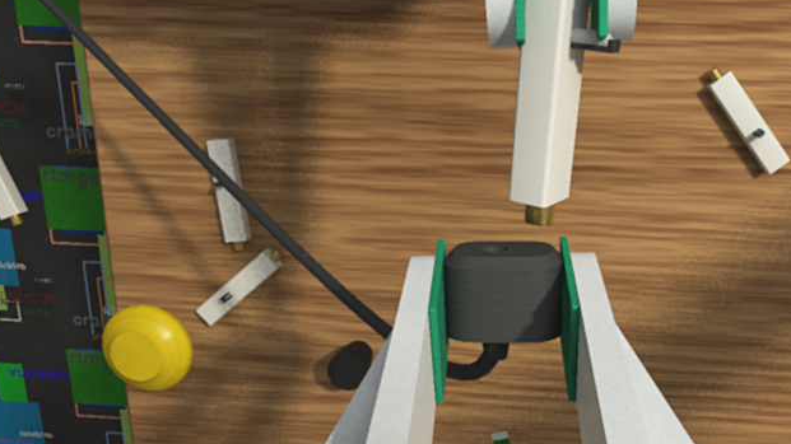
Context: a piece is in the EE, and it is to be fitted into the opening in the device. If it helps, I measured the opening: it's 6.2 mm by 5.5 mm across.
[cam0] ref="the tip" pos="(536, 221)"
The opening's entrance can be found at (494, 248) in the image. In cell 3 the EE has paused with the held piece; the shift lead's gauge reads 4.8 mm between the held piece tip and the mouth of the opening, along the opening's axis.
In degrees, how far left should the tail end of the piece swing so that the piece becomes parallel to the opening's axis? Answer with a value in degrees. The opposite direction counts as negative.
5
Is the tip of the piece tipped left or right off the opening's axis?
Left
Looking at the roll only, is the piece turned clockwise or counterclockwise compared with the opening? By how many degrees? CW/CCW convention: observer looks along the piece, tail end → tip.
28° clockwise
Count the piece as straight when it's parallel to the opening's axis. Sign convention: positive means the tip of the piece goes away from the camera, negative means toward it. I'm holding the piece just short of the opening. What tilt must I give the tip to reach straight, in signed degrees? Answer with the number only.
-7
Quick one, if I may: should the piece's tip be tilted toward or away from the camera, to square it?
Toward
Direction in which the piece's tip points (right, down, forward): [-0.07, 0.91, 0.41]
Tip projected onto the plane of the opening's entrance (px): (536, 246)
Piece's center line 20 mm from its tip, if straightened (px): (537, 114)
